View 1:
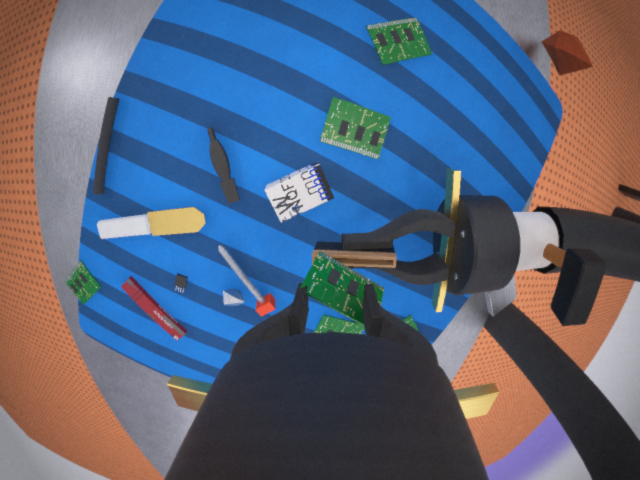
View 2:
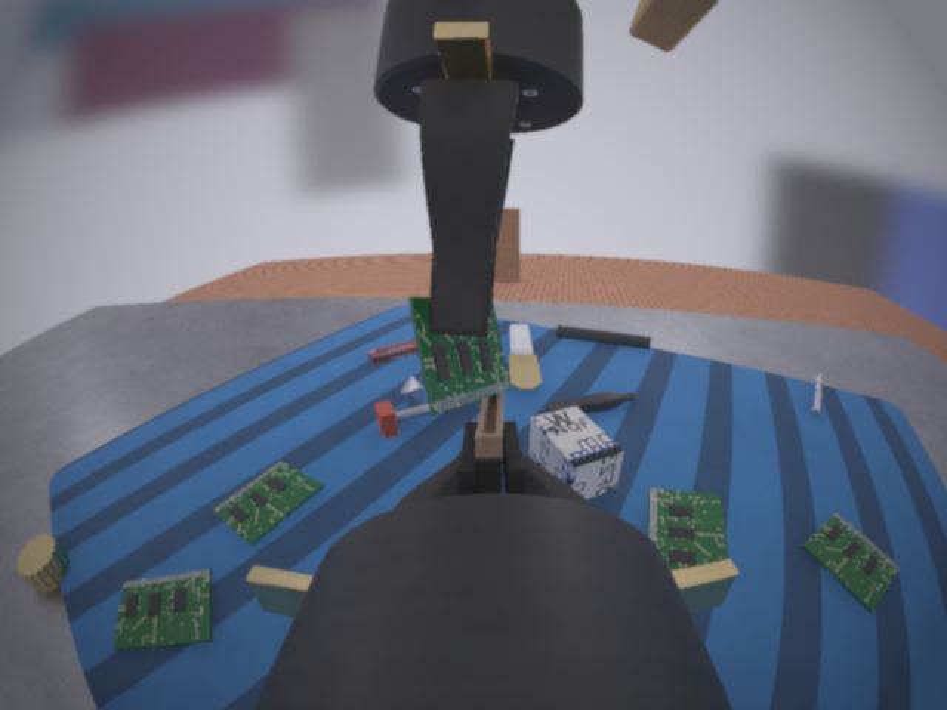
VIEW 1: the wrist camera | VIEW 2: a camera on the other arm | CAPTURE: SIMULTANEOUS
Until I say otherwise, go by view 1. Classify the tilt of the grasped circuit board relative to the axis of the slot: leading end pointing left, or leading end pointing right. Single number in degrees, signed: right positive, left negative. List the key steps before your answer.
Leading end at [352, 270]
30 mm back along its center line: [341, 301]
If it were straight, that would be at [350, 294]
The difference has a component of 8.2 px left
At about 1.7 px/mm, that's 8.2 / 1.7 = 4.8 mm
Its tail end leans asin(4.8 / 30) = 9° that way, so its leading end points right
Answer: 9

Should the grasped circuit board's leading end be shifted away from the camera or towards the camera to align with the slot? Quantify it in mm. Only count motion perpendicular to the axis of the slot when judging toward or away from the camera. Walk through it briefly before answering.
View 1: leading end at [352, 270], slot at [353, 261]
View 2: leading end at [476, 400], slot at [491, 408]
Let g be the gap along the axis, d the offset away from view 1's camera, and s the offset to the right in view 1
s ≈ -0.7 mm
In view 1 it looks 6.3 mm out along the axis: 0.44 g + 0.9 d = 6.3
In view 2 it looks 2.9 mm out along the axis: 0.96 g + 0.02 d - 0.29 s = 2.9
Solving: g = 2.7 mm, d = 5.7 mm
Answer: 5.7 mm towards

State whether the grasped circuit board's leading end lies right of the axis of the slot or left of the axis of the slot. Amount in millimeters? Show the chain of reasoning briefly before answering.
Leading end at [352, 270], slot at [353, 261]
Gap along the axis ≈ 2.8 mm
Pushed straight in, it lands at [352, 268]
Its miss has a component of 1.1 px left
Scale that way ≈ 1.46 px/mm
Offset = 1.1 / 1.46 = 0.8 mm
Answer: 0.8 mm left

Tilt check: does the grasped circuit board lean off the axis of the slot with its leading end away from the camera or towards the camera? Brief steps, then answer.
If it were straight, the grasped circuit board would be seen about 28° from end-on
It's seen about 40° from end-on
Its tail end leans 40 - 28 = 12° away from the camera, so its leading end points towards the camera
Answer: Towards

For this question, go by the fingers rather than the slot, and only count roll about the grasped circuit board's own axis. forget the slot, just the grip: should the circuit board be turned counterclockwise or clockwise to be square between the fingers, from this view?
counterclockwise

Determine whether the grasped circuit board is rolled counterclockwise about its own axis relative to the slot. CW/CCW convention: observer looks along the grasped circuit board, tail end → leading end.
No

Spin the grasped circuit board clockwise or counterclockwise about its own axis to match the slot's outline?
Counterclockwise
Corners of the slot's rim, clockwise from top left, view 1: [314, 256], [393, 260], [392, 265], [314, 261]
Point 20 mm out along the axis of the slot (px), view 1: [353, 275]
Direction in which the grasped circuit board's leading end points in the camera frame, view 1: [0.30, -0.52, 0.80]
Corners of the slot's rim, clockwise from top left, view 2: [489, 390], [498, 390], [495, 433], [482, 433]
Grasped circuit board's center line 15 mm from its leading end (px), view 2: [468, 361]
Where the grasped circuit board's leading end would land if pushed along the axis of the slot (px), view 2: [476, 407]

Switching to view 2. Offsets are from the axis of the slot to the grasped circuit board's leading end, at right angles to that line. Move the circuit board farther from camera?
No

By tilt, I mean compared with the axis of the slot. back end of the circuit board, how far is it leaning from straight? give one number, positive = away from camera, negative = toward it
+10°

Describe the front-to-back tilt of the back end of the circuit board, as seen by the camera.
Leaning away from the camera
